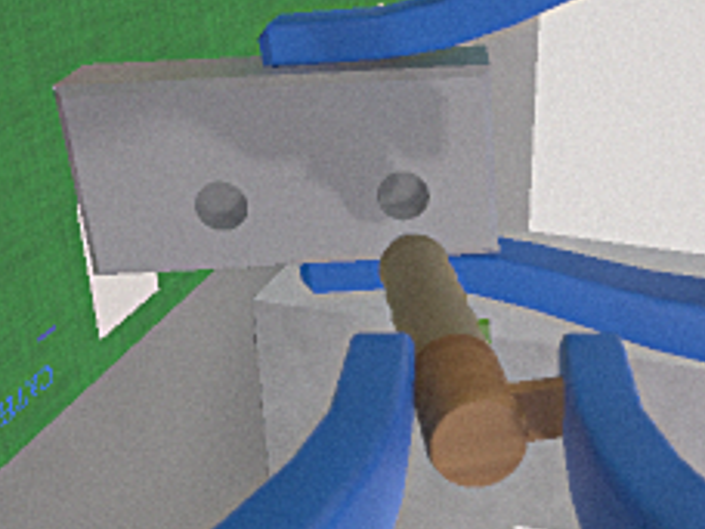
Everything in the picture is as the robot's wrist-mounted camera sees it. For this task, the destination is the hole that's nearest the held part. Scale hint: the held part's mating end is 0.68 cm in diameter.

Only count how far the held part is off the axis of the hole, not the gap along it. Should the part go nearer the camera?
Yes

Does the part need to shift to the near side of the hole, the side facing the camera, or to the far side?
near

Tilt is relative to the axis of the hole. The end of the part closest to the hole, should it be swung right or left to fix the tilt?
It should be swung right.

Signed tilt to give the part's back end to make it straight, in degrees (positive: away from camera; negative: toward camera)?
+3°

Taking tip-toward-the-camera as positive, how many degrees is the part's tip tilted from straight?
-3 degrees

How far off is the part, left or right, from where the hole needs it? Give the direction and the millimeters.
1.6 mm right

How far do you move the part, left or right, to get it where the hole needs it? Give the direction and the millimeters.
1.6 mm left

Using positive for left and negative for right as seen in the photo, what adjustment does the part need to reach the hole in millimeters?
+1.6 mm
